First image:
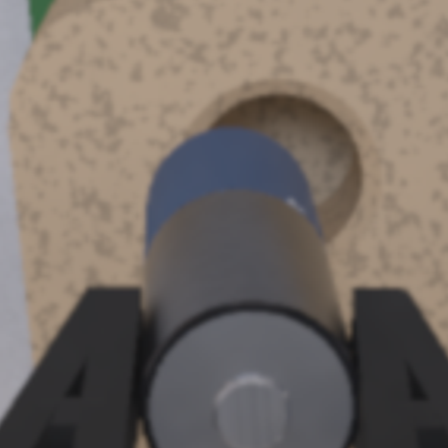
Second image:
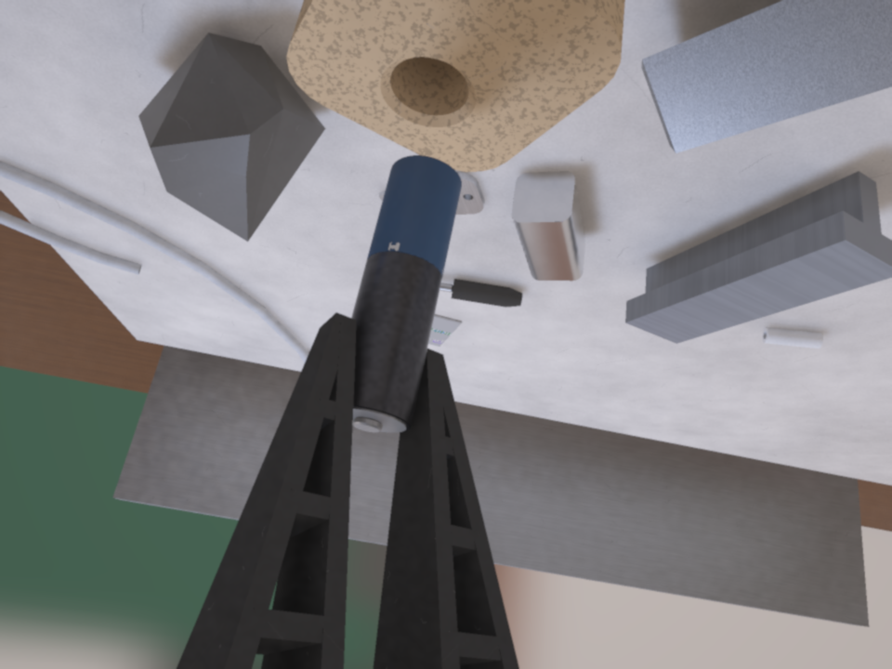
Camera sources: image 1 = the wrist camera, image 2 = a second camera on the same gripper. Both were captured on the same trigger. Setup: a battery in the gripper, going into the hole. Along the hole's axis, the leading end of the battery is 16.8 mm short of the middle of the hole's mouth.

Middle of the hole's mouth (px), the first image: (277, 181)
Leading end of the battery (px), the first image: (229, 208)
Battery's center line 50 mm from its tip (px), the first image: (250, 409)
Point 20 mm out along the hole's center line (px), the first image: (279, 239)
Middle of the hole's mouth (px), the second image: (428, 94)
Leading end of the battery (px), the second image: (426, 177)
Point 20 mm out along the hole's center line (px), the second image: (410, 177)
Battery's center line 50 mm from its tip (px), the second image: (368, 420)
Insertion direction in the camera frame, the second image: [0.15, -0.92, 0.36]
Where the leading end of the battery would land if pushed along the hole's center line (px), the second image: (440, 109)
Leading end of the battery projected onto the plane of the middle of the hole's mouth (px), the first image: (231, 162)

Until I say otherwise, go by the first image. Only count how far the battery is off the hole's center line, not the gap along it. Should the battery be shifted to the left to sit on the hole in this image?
No

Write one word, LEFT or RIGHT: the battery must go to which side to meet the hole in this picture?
RIGHT

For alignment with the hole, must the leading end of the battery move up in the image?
No

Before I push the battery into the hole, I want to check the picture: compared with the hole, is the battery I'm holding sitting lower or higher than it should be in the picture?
higher

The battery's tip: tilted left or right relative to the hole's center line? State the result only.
Left

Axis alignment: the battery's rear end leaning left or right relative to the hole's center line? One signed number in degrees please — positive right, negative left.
2
